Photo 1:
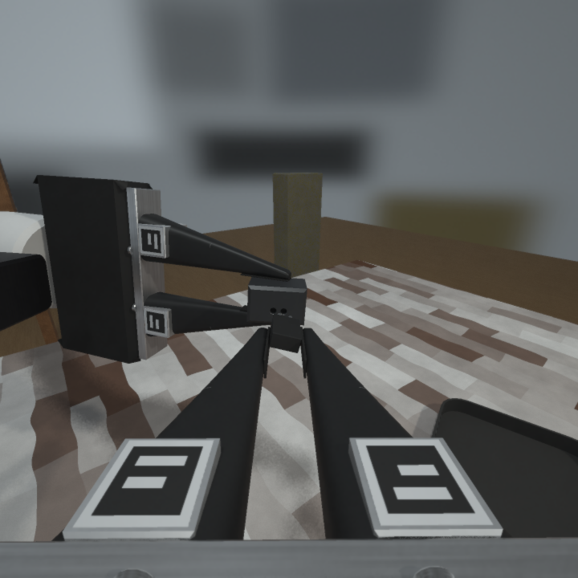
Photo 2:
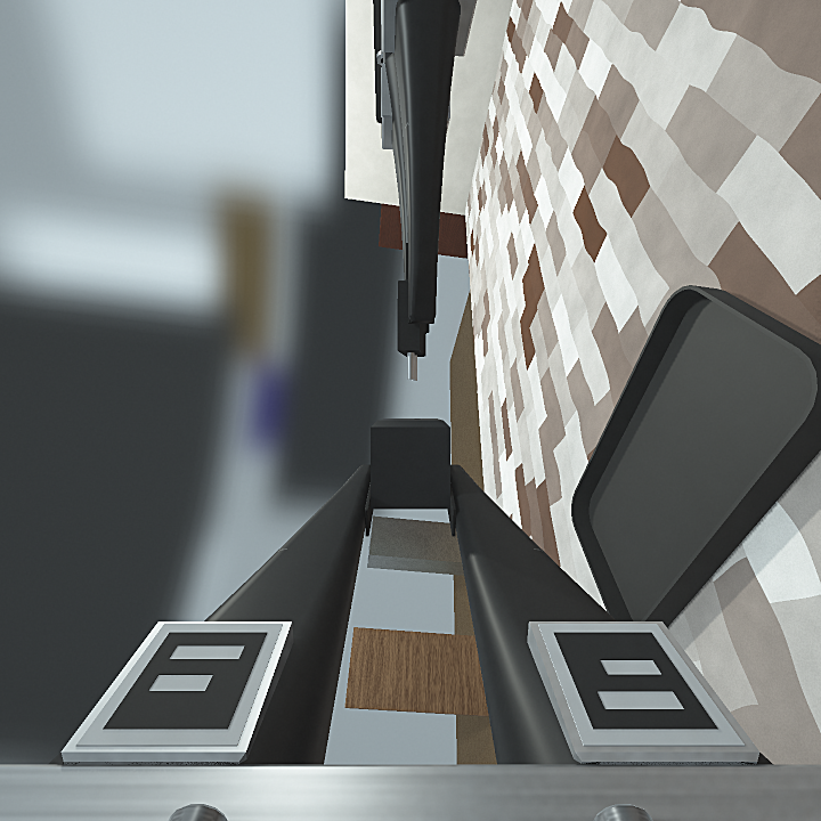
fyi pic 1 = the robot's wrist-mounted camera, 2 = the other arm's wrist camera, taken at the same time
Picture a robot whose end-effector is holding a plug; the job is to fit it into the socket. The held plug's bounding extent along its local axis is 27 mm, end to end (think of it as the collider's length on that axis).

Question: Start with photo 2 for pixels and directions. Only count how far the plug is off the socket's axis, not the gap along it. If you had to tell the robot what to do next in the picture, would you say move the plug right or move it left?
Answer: I'd say move it right.

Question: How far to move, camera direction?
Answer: 3.0 mm toward the camera.

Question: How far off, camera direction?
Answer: 3.0 mm too far from the camera.

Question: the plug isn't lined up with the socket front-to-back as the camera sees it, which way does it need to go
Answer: forward, toward the camera
